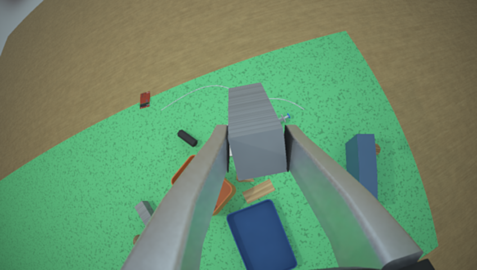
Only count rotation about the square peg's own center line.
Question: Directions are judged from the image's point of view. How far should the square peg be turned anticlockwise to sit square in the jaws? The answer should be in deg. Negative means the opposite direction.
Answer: -11
